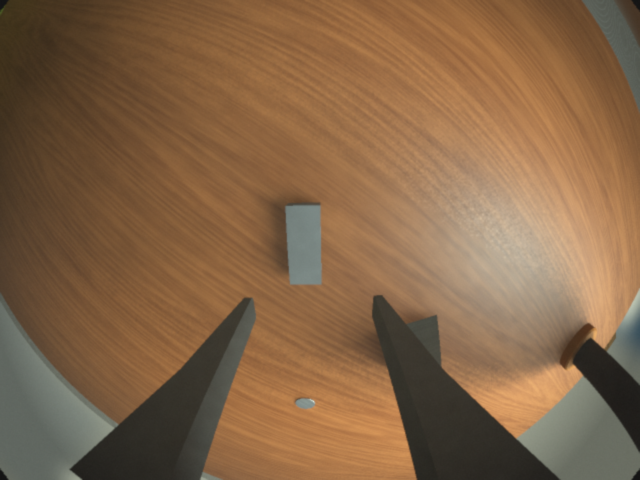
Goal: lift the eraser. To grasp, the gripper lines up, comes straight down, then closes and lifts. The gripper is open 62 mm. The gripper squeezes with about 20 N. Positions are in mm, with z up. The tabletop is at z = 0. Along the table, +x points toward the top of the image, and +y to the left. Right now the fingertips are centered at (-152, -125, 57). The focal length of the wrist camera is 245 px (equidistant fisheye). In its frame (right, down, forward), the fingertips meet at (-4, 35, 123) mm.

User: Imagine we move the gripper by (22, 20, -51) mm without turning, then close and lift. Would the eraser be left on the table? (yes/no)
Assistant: no

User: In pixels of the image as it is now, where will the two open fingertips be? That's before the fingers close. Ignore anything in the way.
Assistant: (241, 239) and (330, 236)

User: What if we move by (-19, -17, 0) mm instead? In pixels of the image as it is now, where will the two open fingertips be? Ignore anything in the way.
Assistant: (289, 335) and (398, 331)

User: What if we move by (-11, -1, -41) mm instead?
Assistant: (271, 288) and (361, 286)

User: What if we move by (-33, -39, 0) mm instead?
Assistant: (326, 354) and (426, 345)
